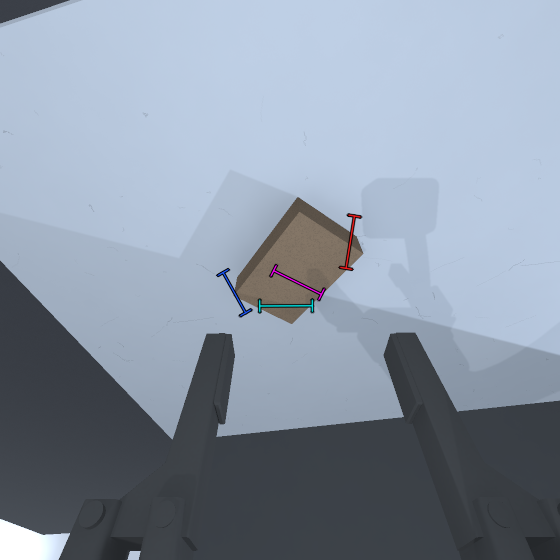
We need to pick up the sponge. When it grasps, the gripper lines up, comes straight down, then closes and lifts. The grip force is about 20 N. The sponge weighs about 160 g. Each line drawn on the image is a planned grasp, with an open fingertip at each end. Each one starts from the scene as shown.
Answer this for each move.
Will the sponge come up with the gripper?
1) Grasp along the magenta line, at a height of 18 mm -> No.
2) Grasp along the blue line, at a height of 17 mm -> No.
